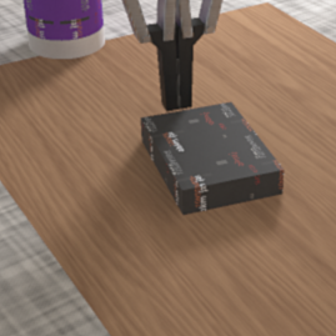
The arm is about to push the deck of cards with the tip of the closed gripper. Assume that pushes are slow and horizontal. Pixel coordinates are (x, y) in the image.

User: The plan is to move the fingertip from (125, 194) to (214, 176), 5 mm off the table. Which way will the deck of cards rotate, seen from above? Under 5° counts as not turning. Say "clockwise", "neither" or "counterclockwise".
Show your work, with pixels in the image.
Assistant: In the image, it goes mostly right.
The center of mass is at (208, 154). Projected to the push's height, it's at (209, 159).
The push's line passes below the center of mass.
Pushing right, below the center of mass, turns it counterclockwise.
Answer: counterclockwise
